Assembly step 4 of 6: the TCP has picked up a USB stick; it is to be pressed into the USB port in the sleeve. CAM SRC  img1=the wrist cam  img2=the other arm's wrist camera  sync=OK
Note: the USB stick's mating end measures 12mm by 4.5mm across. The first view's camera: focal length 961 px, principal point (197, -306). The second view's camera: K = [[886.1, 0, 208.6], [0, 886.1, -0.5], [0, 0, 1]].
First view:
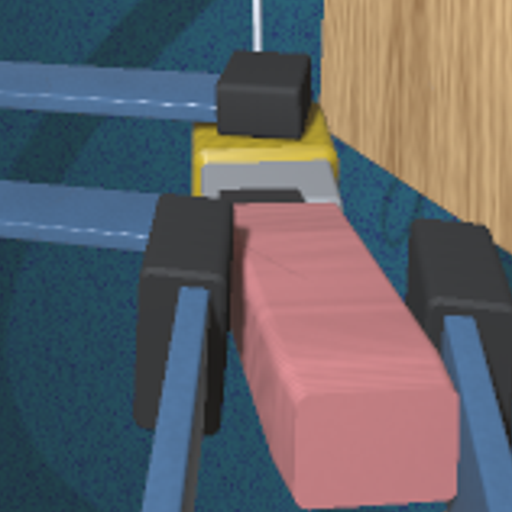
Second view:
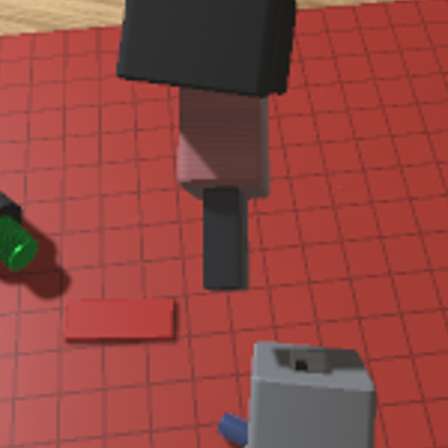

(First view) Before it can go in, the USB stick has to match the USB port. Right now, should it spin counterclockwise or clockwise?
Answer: counterclockwise
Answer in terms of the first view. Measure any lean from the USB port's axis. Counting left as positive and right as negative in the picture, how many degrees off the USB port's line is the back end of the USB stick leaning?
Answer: -9°
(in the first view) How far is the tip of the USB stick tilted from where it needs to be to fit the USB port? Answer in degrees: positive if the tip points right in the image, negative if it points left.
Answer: -9°
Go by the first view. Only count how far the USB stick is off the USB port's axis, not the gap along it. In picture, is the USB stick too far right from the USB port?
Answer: No
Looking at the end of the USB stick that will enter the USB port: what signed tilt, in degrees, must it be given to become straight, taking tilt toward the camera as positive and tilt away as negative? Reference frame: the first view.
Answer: 4°
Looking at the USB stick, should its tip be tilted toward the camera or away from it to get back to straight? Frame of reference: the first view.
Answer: toward
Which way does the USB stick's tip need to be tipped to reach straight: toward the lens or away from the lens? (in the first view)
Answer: Toward the lens, by 4°.
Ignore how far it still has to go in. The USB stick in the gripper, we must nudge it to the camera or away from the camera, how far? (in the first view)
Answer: Away from the camera, 11.1 mm.
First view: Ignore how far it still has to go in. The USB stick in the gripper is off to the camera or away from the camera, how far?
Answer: To the camera, 11.1 mm.
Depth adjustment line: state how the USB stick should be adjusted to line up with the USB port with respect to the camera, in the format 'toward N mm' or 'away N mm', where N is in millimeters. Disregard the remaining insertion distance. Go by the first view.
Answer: away 11.1 mm
